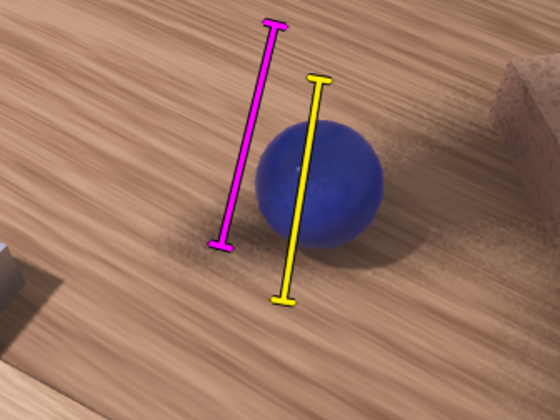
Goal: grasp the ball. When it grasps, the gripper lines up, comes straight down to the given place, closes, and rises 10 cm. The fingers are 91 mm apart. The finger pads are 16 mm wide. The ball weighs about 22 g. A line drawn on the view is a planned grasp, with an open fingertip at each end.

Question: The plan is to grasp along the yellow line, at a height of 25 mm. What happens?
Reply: It's held firmly, and lifts cleanly.
